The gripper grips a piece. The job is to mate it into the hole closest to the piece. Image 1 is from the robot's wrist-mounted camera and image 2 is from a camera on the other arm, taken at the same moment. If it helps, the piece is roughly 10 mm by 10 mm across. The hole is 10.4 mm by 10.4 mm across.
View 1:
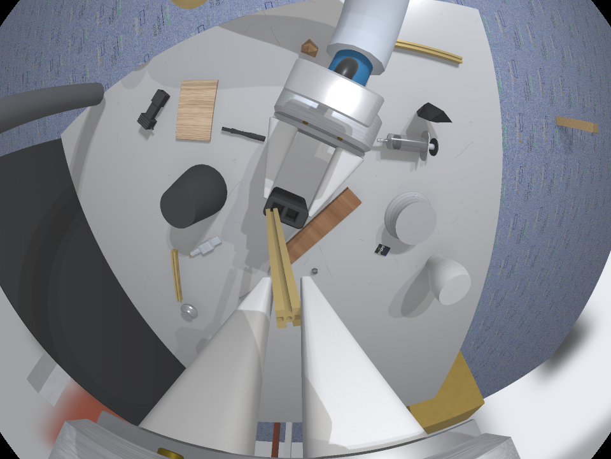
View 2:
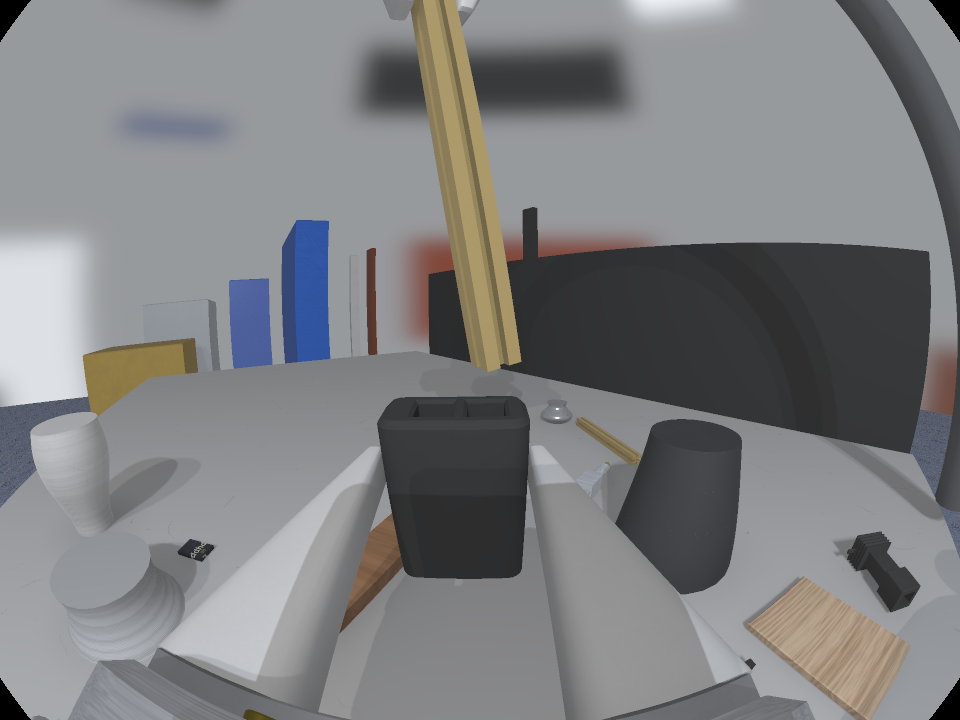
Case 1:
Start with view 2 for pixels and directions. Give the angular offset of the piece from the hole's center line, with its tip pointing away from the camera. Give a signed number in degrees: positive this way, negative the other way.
0
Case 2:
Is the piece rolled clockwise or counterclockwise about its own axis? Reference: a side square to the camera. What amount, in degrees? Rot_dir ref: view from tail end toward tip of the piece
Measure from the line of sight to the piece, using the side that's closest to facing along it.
26° counterclockwise
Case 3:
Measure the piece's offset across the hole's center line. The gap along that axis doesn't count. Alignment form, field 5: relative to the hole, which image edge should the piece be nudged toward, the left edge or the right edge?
Left edge
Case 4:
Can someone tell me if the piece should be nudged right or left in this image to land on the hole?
It should be nudged left.
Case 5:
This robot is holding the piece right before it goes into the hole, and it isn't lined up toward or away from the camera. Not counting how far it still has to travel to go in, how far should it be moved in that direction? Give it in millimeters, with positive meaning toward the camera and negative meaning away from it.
+2 mm
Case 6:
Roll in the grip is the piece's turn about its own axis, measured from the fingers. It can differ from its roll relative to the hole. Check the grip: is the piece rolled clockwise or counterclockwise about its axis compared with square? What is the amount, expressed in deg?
0°
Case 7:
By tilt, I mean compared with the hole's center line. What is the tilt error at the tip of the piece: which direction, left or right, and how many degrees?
Right, 8°
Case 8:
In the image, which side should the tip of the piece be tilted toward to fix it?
Left
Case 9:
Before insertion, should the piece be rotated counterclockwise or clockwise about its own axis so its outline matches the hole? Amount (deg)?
26° clockwise
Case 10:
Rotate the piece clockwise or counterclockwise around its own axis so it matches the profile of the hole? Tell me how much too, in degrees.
26° clockwise
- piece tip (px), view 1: (271, 214)
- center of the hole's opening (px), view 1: (276, 209)
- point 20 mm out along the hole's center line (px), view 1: (275, 216)
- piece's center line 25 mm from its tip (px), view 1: (273, 224)
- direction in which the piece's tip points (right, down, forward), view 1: [-0.18, -0.38, 0.91]
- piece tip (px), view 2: (495, 363)
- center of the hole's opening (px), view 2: (486, 407)
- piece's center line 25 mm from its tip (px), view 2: (480, 269)
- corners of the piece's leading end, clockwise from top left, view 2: (471, 364), (502, 355), (521, 361), (487, 372)
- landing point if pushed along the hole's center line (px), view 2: (496, 404)
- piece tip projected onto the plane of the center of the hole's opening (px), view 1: (273, 210)
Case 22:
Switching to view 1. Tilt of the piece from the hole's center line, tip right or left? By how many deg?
8° left
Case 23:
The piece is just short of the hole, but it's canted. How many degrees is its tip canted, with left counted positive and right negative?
+8°
